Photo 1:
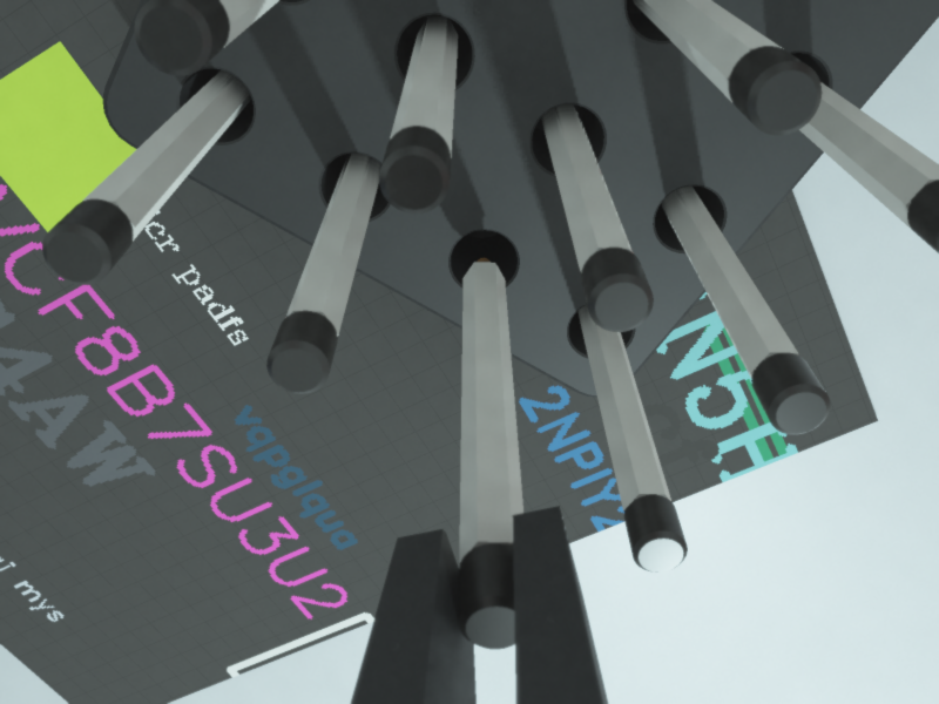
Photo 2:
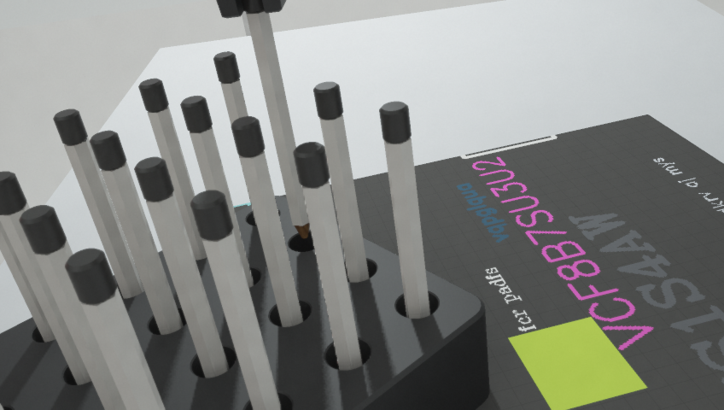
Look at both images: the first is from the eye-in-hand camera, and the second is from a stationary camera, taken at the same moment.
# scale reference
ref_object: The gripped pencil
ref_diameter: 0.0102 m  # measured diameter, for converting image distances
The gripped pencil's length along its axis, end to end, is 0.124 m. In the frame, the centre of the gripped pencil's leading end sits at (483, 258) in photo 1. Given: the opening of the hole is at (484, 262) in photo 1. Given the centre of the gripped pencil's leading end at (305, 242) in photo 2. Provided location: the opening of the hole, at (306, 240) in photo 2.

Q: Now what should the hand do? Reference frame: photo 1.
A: It's lined up and straight, so push it straight in.
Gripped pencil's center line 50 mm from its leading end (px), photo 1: (486, 355)
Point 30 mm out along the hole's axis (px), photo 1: (485, 316)
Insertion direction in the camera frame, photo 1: [0.00, -0.51, 0.86]
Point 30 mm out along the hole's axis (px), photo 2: (295, 186)
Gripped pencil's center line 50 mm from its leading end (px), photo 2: (286, 149)
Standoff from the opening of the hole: 0.2 mm
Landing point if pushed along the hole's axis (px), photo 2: (305, 242)
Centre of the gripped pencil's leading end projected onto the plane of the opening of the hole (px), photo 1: (483, 258)

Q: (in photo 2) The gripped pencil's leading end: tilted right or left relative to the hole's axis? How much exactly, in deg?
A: 0°
